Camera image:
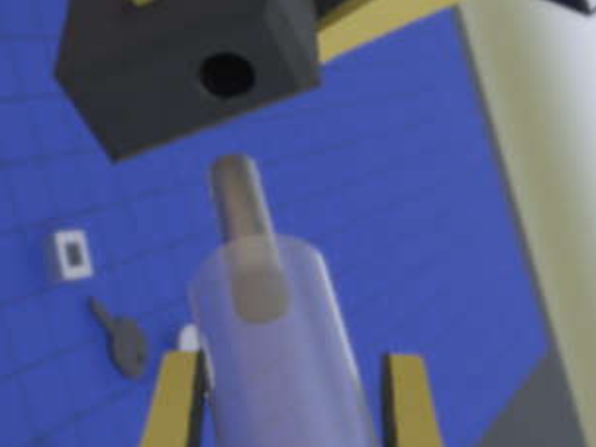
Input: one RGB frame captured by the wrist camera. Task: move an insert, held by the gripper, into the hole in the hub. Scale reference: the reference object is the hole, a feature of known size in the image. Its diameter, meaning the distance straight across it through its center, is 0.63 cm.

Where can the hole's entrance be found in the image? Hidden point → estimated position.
(226, 77)
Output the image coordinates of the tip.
(231, 171)
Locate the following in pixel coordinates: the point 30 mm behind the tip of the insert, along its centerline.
(283, 391)
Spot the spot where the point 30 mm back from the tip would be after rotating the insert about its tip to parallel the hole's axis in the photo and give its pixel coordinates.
(230, 380)
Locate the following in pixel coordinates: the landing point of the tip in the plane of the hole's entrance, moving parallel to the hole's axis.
(231, 110)
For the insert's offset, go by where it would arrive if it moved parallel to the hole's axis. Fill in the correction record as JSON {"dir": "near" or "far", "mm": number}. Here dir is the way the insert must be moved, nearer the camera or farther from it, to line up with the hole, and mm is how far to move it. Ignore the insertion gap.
{"dir": "near", "mm": 4.5}
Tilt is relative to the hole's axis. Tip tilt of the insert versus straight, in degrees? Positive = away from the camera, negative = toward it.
-4°
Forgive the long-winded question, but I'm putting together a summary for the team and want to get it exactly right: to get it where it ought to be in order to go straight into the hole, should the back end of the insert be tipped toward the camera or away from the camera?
Toward
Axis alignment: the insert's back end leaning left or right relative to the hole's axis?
right
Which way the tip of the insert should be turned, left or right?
It should be turned to the right.
